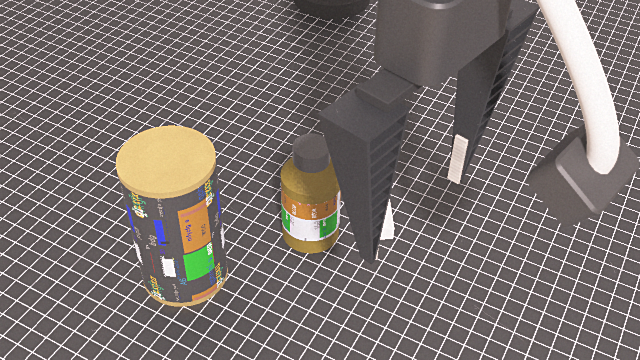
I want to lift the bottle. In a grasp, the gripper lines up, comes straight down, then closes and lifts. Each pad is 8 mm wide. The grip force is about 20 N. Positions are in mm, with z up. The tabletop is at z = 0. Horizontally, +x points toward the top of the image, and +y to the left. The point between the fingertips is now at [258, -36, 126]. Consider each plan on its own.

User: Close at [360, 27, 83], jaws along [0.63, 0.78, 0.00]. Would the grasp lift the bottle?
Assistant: Yes

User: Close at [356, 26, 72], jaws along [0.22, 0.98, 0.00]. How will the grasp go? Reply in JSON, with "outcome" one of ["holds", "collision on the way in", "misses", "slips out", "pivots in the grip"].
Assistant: {"outcome": "holds"}

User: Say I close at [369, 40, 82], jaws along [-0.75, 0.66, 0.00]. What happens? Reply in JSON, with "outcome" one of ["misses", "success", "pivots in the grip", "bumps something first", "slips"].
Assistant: {"outcome": "slips"}

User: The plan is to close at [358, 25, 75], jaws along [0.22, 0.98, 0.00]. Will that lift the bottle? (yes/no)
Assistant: yes

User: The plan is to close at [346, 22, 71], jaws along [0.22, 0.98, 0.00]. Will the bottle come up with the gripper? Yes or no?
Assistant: No

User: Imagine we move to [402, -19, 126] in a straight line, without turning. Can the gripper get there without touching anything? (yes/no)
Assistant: yes
